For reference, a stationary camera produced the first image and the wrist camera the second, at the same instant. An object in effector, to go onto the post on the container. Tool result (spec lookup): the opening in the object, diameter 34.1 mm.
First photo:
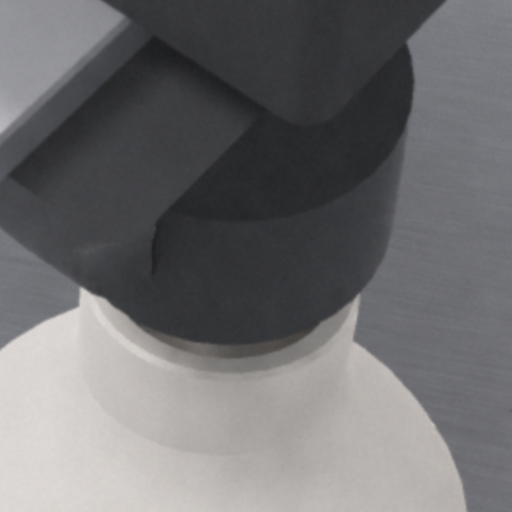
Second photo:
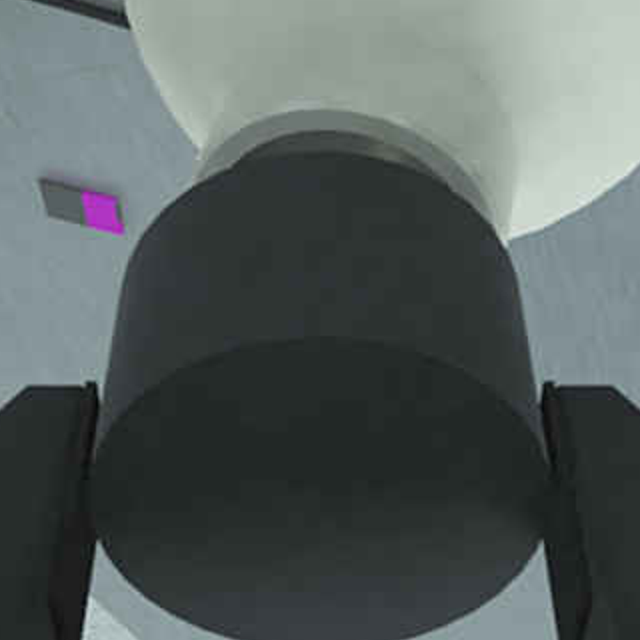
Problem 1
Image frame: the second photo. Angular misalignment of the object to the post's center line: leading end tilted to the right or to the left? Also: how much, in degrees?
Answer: left, 10.0°
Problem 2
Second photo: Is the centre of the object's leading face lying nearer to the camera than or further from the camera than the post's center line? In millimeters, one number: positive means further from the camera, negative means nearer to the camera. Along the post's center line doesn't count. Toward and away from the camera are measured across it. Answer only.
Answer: +0.5
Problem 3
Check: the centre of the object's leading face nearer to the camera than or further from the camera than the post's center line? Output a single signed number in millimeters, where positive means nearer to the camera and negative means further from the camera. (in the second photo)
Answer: -0.5
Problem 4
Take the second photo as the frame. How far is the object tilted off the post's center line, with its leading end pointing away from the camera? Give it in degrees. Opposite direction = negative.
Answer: +7.0
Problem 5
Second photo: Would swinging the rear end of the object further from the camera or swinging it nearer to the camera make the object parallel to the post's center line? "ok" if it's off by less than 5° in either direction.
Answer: further
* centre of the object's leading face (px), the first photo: [227, 203]
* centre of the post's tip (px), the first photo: [222, 273]
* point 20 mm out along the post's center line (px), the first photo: [238, 147]
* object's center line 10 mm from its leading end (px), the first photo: [230, 152]
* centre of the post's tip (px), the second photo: [341, 242]
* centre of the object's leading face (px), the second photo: [320, 322]
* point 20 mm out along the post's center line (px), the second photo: [300, 386]
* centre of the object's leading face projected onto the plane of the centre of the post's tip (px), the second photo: [341, 246]
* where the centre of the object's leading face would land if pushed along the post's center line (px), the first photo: [219, 270]
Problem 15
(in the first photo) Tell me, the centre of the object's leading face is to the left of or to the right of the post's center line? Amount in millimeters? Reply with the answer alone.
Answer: left, 0.5 mm
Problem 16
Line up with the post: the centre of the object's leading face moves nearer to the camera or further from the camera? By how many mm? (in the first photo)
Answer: nearer, 0.3 mm
